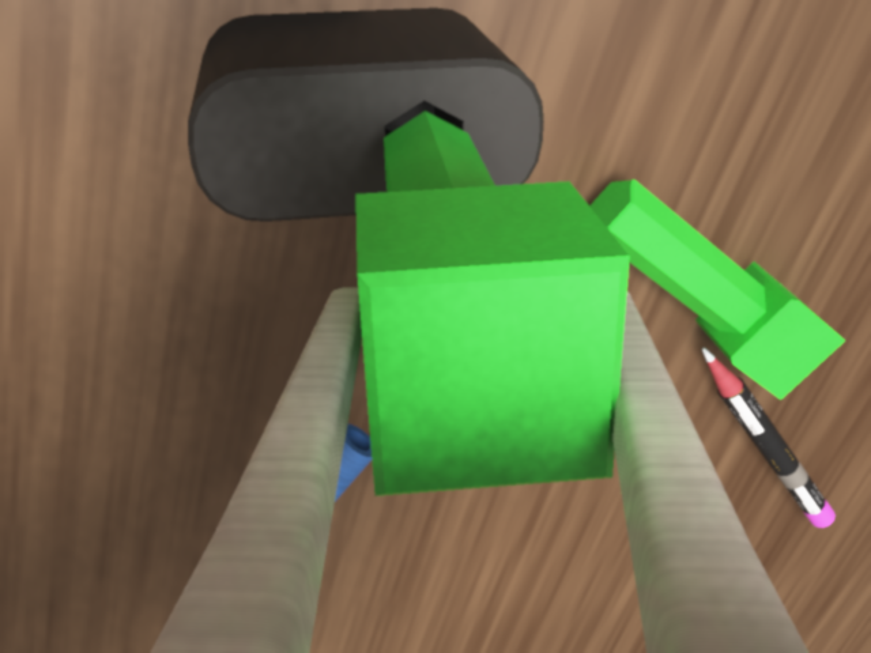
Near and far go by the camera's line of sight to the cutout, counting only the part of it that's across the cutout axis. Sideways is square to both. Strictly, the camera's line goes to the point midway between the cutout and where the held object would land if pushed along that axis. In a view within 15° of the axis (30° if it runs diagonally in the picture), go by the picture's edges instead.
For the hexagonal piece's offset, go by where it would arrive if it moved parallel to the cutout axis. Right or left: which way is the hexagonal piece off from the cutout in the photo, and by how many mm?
Left, 0.7 mm
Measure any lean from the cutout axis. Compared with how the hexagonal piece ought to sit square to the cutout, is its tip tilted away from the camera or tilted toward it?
Away from the camera
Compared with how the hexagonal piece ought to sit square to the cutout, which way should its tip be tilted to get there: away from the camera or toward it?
Toward it
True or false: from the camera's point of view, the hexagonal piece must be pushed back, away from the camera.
True
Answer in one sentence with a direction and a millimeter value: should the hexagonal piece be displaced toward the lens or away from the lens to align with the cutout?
It should be displaced 2.0 mm away from the lens.
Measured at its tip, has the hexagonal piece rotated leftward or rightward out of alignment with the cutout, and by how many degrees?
Rightward, 3°
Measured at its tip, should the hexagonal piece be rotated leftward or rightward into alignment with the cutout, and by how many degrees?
Leftward, 3°
